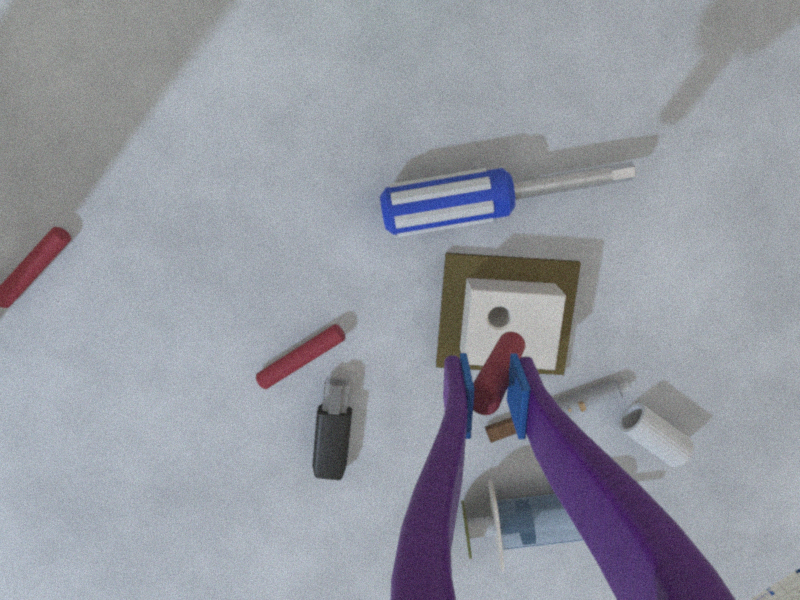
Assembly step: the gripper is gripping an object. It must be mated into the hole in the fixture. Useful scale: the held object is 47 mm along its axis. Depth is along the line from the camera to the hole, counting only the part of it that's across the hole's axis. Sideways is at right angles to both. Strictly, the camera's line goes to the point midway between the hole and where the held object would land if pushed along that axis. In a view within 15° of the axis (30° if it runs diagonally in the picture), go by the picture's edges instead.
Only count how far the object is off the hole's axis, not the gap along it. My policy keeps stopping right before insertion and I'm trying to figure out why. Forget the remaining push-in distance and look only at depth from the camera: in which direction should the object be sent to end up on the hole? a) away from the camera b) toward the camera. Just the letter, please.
a

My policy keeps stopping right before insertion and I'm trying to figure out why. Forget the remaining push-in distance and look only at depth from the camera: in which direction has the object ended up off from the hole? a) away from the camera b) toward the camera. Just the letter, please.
b

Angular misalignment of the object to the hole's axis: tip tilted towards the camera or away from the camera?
Away

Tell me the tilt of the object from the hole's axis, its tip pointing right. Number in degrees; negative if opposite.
17

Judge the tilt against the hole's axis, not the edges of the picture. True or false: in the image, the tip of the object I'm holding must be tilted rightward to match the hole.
False
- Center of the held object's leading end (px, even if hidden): (512, 343)
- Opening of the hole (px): (499, 317)
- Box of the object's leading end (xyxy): [501, 333, 523, 353]
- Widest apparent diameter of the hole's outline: 22 px
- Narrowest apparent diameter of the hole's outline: 21 px
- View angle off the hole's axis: 20 degrees
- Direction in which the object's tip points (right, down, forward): [0.33, -0.26, 0.91]
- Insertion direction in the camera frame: [0.00, -0.28, 0.96]
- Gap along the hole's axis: 58.6 mm
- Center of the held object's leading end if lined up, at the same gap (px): (525, 370)
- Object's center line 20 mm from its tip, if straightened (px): (523, 366)
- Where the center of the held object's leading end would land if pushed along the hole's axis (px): (488, 295)
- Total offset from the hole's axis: 11.2 mm
